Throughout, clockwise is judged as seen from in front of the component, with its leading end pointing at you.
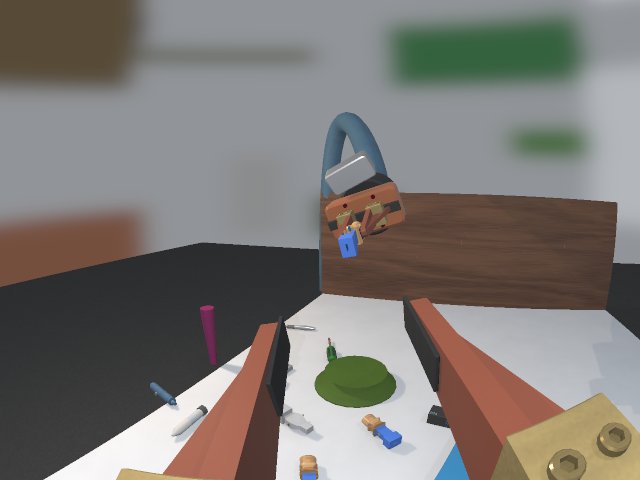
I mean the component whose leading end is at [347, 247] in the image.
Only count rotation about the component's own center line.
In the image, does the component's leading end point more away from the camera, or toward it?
Toward
